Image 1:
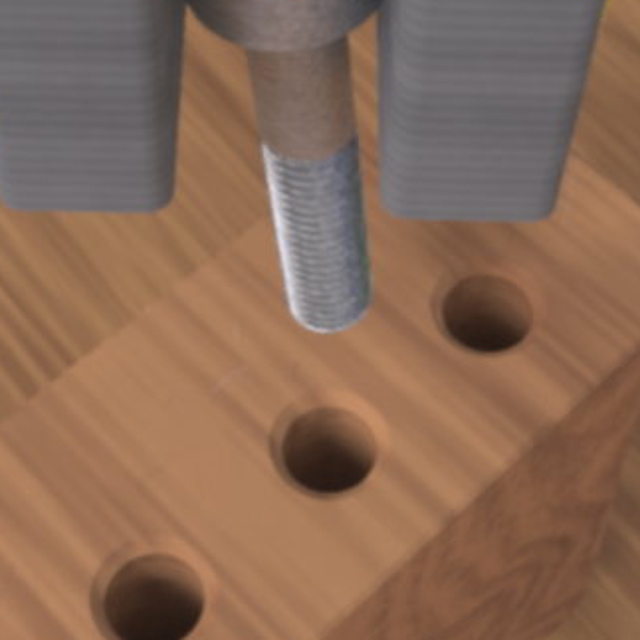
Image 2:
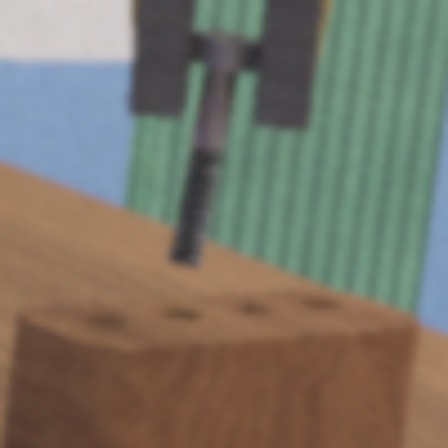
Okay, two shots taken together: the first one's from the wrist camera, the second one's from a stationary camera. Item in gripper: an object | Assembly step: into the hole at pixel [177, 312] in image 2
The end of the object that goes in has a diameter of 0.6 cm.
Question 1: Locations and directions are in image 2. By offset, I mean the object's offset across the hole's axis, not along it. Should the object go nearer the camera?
No
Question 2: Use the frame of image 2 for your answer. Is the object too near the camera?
Yes
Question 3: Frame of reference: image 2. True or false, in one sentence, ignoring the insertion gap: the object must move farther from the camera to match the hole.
True, it must move farther from the camera.
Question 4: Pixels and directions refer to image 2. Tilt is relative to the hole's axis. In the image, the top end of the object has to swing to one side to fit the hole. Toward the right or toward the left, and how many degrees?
Toward the left, 4°
